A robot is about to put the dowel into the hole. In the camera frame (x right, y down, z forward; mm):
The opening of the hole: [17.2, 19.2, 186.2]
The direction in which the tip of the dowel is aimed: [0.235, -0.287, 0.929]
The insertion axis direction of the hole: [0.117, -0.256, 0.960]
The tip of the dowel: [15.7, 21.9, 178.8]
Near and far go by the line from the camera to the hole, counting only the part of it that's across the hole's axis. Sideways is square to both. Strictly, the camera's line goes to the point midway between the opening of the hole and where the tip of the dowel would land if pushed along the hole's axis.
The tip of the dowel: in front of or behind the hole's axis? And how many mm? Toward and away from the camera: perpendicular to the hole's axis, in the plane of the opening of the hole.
0.8 mm behind

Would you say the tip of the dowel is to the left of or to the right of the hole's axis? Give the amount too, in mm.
0.6 mm left

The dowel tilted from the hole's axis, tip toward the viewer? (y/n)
yes

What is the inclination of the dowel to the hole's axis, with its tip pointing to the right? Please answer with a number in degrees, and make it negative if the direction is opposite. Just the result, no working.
7
